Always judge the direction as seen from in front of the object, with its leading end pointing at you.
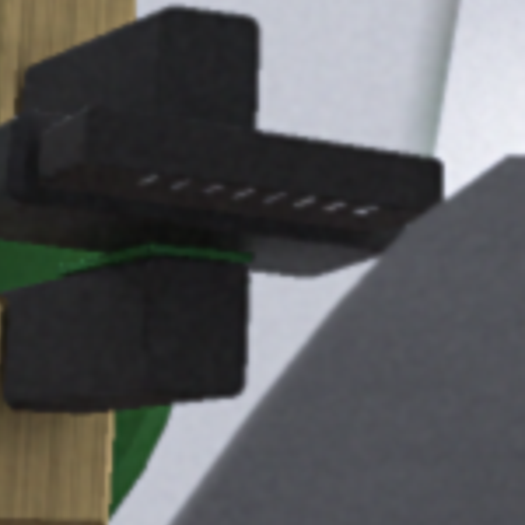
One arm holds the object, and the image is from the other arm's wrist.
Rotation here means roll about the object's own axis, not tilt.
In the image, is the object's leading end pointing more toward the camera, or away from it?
toward

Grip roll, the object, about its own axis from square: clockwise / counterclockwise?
clockwise
